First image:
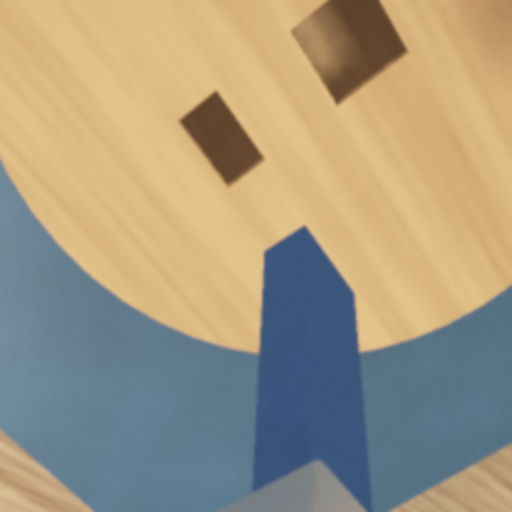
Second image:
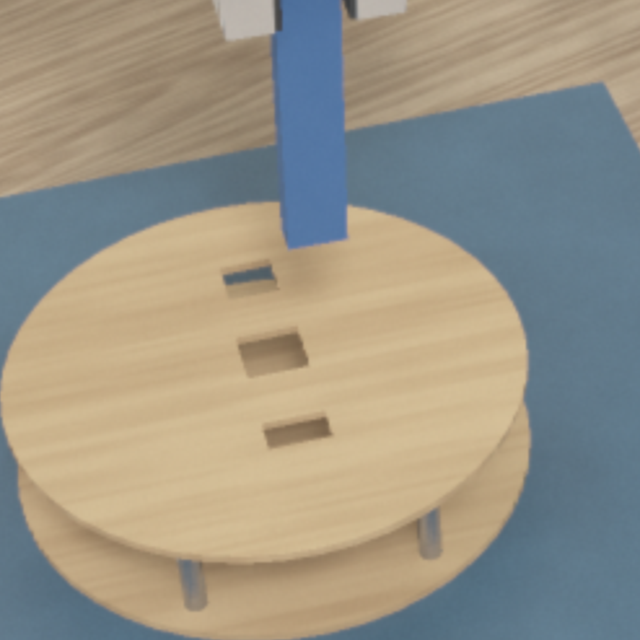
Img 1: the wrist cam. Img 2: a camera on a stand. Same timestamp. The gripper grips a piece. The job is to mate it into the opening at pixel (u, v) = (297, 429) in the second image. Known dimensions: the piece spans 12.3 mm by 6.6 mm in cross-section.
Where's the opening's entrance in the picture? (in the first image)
(222, 140)
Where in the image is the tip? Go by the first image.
(310, 270)
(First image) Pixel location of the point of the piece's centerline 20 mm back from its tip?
(311, 355)
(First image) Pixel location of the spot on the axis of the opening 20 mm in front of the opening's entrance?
(223, 184)
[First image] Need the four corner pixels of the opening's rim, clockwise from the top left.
(177, 120), (216, 89), (265, 159), (228, 188)
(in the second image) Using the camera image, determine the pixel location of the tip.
(314, 235)
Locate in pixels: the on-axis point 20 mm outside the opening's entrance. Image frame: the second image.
(288, 358)
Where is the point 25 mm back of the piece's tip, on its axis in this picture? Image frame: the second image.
(310, 142)
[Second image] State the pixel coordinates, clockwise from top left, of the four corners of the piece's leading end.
(284, 231), (338, 221), (344, 240), (290, 249)
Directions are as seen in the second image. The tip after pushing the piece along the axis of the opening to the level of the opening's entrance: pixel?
(331, 397)
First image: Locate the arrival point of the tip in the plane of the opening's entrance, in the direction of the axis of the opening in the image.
(289, 157)
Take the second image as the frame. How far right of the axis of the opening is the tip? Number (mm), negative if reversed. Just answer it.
7.9
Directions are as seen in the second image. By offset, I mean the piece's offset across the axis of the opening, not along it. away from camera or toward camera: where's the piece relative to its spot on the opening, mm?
away from camera, 8.8 mm
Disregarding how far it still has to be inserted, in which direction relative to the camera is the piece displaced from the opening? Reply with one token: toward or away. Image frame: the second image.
away
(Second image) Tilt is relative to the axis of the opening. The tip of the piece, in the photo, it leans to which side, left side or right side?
left
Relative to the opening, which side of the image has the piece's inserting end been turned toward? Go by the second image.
Left
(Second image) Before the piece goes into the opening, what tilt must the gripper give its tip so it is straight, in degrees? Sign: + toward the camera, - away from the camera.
+6°
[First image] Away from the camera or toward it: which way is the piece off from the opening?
away
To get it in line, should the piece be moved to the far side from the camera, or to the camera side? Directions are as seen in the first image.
To the camera side, 4.0 mm.
